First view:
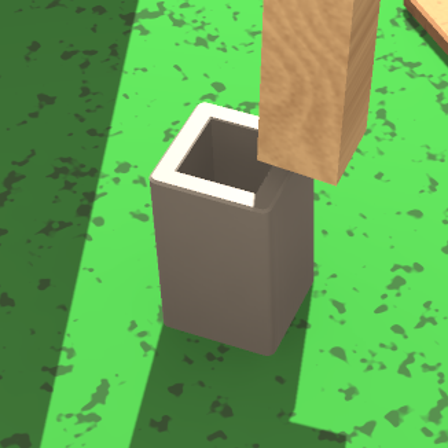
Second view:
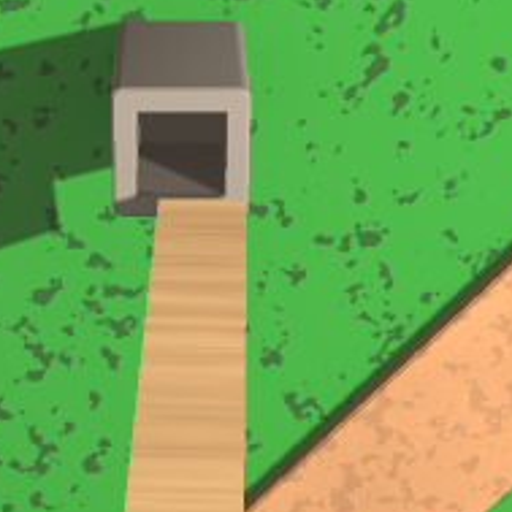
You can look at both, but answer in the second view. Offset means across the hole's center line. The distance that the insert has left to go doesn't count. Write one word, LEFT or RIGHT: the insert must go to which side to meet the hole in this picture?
LEFT
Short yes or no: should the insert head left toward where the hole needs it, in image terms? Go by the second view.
Yes
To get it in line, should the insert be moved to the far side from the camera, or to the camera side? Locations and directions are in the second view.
To the camera side, 10.8 mm.
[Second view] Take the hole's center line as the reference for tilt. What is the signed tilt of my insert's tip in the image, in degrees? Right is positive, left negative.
3°
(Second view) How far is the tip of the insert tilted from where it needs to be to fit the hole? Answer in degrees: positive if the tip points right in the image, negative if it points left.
+3°
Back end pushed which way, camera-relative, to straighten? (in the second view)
Toward the camera.
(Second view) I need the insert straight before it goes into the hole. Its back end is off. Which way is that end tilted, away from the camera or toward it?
Away from the camera.
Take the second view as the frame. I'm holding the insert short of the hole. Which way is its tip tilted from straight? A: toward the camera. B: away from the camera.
A
